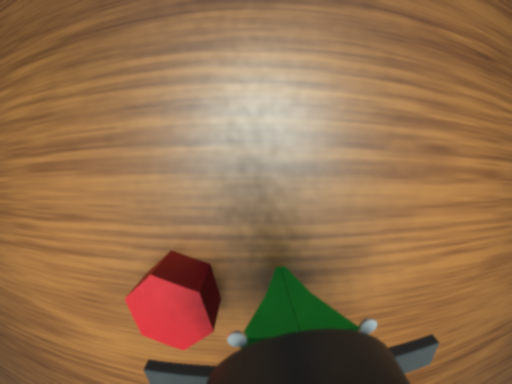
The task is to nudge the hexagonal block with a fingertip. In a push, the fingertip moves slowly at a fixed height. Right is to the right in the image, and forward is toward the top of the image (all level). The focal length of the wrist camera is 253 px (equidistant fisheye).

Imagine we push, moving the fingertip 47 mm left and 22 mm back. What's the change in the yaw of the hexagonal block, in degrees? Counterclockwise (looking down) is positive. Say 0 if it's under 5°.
-19

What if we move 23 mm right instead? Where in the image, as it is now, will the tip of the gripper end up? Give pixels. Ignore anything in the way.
(321, 274)
